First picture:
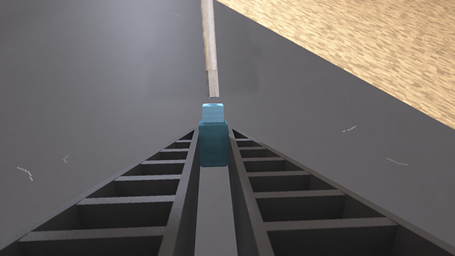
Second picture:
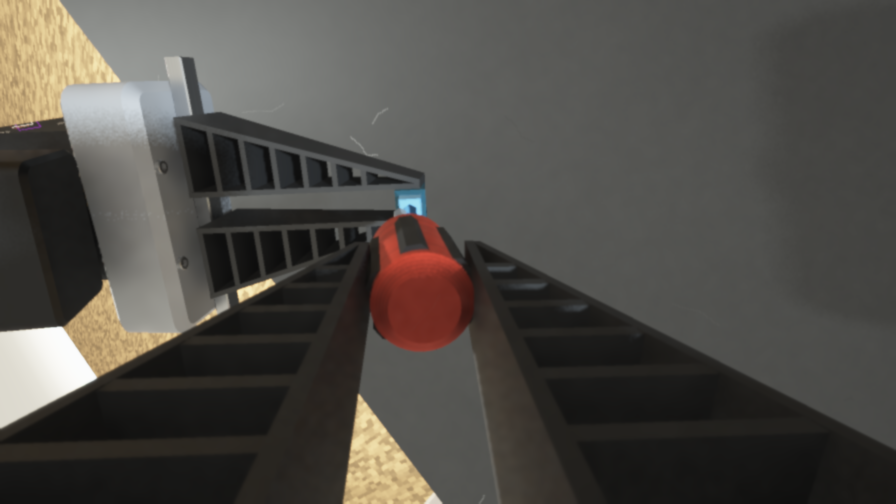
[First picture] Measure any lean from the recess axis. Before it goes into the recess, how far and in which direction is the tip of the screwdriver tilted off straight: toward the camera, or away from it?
6° toward the camera
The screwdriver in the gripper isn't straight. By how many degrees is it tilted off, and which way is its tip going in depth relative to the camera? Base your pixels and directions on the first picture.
6°, tip toward the camera
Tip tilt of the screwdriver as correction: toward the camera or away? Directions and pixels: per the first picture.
As correction, the tip should be tilted 6° away from the camera.
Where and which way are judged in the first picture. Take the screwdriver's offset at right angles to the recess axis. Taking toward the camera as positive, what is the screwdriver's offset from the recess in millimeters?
3.2 mm
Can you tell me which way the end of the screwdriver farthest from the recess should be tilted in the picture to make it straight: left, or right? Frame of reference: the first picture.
Right
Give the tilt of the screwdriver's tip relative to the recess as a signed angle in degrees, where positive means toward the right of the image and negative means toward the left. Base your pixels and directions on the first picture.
+3°
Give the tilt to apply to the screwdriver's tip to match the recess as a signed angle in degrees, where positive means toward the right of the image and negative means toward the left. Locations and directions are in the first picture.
-3°
